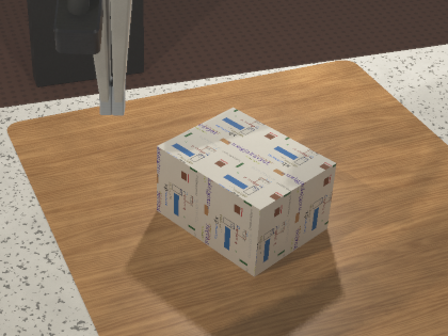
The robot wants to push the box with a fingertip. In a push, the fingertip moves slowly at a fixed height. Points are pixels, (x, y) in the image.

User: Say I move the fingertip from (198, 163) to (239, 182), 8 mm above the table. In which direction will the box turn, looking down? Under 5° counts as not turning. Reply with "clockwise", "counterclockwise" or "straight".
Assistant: clockwise

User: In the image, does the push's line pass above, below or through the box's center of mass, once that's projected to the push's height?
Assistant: Above it

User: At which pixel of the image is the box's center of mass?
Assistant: (243, 187)
